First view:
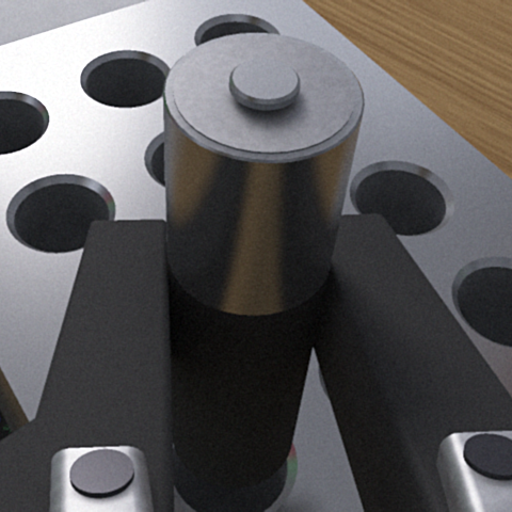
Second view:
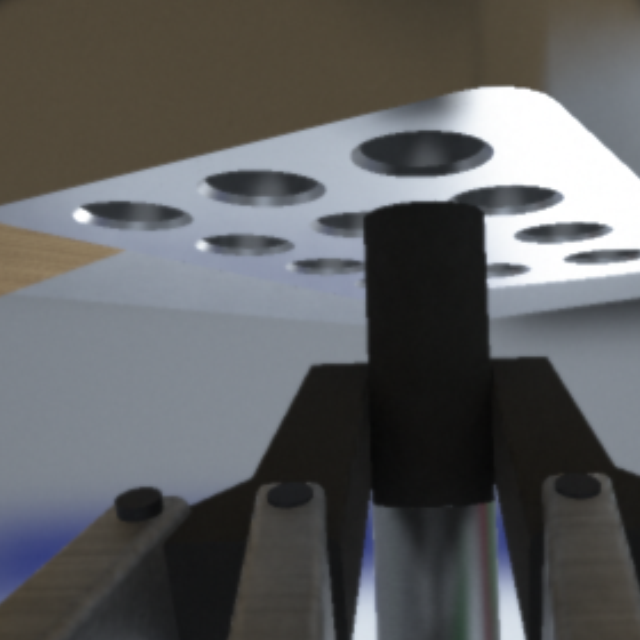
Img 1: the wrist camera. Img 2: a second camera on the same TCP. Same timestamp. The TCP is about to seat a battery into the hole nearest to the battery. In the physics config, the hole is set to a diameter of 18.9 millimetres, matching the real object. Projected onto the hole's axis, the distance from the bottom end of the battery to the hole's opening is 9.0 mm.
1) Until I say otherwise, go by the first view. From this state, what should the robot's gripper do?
It's lined up and straight, so slide it straight in.
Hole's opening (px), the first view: x=229, y=460
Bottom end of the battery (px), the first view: x=232, y=432
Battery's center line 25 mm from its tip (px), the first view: x=240, y=338
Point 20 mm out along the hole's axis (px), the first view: x=236, y=396
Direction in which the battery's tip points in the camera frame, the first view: [-0.03, 0.64, 0.77]
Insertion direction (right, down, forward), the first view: [-0.04, 0.64, 0.77]
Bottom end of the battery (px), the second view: x=423, y=215
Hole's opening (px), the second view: x=422, y=156
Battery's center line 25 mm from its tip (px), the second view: x=429, y=381
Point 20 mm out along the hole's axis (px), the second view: x=425, y=287
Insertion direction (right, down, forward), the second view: [-0.03, -1.00, 0.04]
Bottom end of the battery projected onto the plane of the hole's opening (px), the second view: x=422, y=156
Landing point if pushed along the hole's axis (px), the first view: x=229, y=458
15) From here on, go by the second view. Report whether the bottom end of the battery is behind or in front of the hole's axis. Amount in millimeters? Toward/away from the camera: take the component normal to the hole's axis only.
0.2 mm behind
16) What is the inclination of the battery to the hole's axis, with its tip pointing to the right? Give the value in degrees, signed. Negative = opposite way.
0
